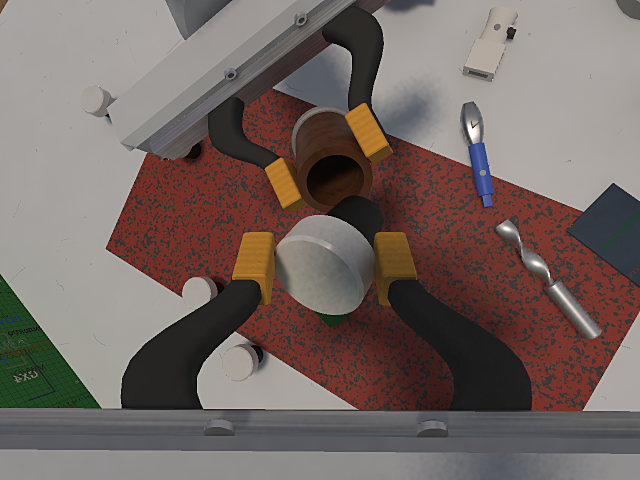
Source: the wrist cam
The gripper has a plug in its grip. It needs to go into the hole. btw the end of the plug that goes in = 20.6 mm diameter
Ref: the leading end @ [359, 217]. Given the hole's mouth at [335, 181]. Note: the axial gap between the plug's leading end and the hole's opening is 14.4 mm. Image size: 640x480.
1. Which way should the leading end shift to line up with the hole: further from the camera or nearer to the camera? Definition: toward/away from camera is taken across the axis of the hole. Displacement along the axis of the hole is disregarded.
Nearer

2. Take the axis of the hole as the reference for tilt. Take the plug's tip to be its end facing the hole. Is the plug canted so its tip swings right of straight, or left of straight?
Right
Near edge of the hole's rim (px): [328, 155]
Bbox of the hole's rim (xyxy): [306, 154, 363, 206]
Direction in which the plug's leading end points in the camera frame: [0.45, -0.57, 0.69]
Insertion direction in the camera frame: [-0.07, -0.62, 0.78]
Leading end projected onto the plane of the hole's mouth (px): [353, 196]
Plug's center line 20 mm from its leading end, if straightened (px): [369, 254]
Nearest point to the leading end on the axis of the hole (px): [340, 202]
